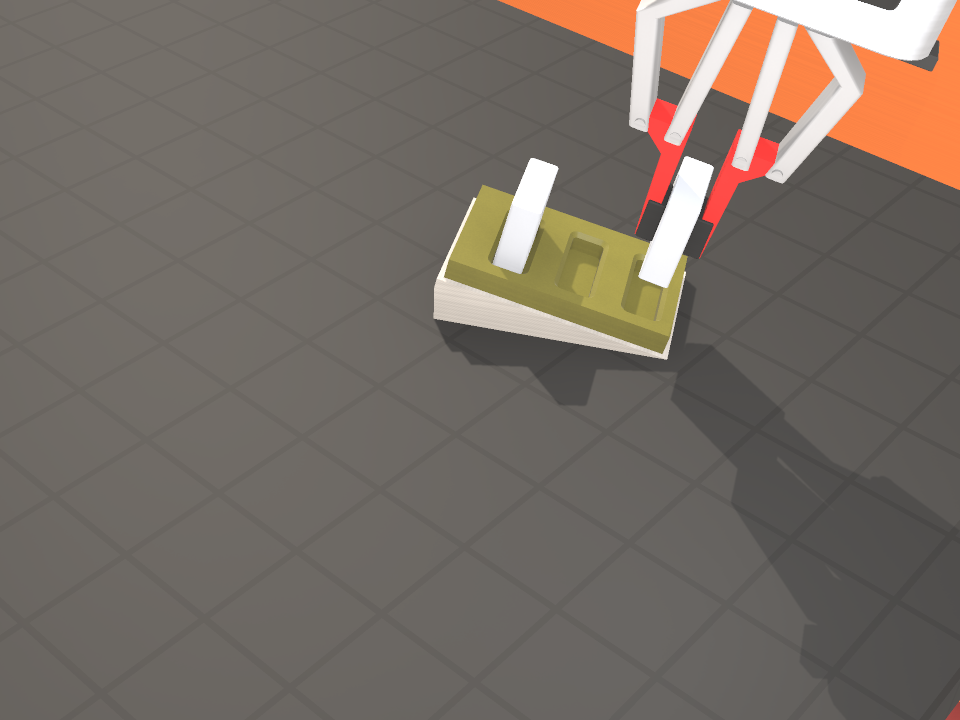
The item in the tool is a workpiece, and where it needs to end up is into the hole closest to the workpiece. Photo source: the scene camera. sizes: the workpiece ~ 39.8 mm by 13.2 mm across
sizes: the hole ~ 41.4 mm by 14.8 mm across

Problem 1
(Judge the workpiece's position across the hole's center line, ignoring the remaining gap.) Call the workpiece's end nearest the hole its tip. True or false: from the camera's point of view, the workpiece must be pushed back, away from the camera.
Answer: True
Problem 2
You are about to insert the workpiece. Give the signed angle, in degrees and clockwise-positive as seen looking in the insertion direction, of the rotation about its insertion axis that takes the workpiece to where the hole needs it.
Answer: -2.8°
